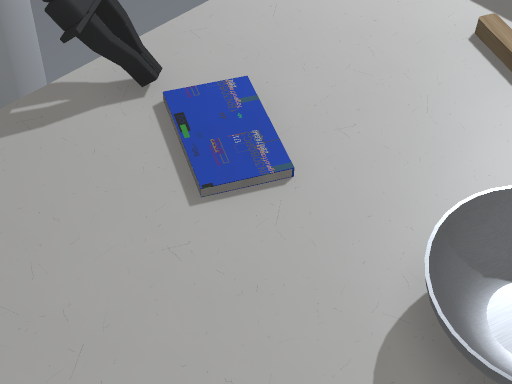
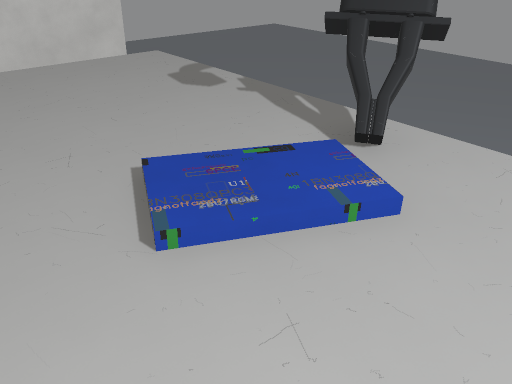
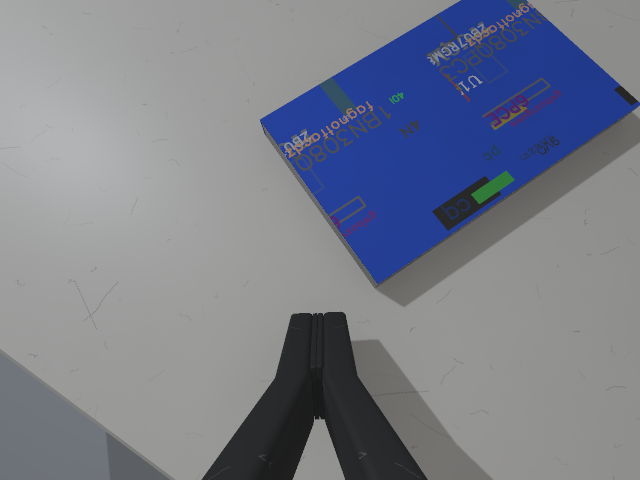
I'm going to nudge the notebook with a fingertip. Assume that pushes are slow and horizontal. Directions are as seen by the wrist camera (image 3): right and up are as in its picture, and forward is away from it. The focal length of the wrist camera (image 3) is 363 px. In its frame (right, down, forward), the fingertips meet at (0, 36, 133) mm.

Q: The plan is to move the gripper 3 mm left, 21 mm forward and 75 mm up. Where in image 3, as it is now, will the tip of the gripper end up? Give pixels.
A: (313, 147)

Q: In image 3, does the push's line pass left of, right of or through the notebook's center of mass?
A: Left of it

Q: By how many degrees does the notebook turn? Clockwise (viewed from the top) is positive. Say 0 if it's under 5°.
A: 18
